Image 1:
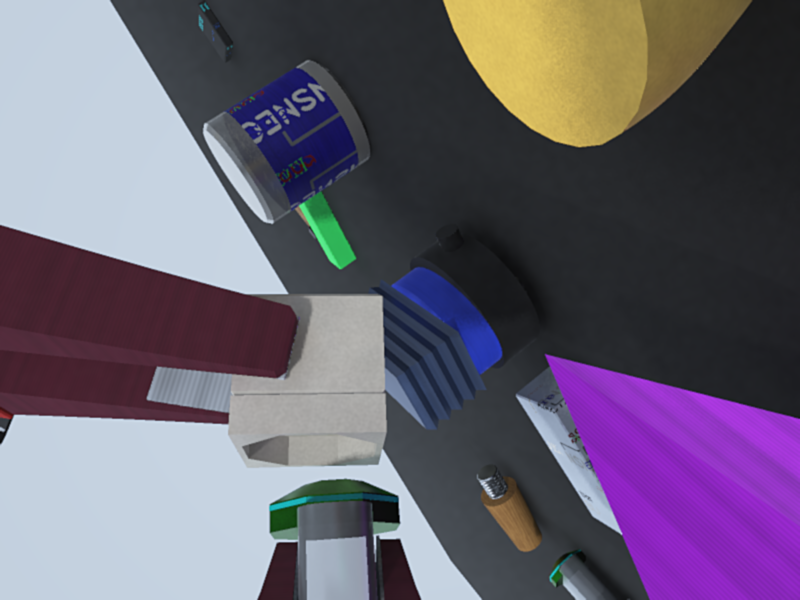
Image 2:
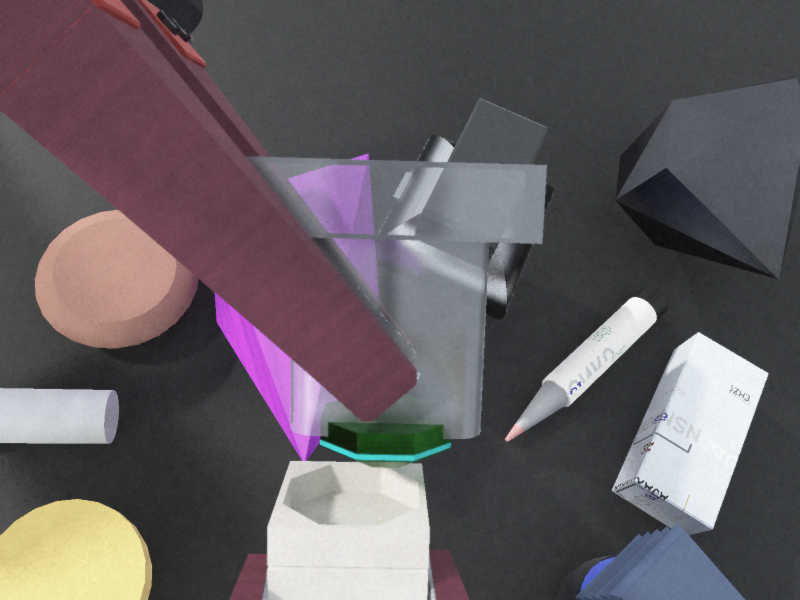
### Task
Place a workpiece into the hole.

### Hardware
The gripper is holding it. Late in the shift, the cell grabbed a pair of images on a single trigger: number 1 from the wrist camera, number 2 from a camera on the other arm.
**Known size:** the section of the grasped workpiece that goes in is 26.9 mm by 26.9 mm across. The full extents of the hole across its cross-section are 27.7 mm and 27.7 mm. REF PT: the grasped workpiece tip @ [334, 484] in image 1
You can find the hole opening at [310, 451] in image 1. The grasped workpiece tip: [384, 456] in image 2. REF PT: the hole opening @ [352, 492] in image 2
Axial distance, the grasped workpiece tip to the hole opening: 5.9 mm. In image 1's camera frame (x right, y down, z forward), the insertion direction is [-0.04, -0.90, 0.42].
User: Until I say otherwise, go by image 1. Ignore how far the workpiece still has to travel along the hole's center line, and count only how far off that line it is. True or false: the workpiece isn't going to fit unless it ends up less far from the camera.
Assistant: True
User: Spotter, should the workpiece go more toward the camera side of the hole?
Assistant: Yes
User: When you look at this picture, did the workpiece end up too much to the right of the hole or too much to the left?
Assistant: right
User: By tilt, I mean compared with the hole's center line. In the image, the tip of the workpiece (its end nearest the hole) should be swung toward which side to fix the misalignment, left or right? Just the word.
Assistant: right
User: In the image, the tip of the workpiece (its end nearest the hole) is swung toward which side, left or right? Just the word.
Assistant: left
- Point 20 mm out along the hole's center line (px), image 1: [309, 550]
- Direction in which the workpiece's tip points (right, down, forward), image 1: [-0.08, -0.90, 0.42]
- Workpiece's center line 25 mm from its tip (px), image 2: [387, 342]
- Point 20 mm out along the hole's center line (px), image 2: [354, 400]
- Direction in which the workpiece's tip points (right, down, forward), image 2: [-0.03, 0.99, 0.15]
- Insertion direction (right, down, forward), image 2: [-0.03, 0.98, 0.18]
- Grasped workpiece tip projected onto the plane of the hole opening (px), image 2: [384, 482]
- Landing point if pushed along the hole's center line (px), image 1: [334, 457]
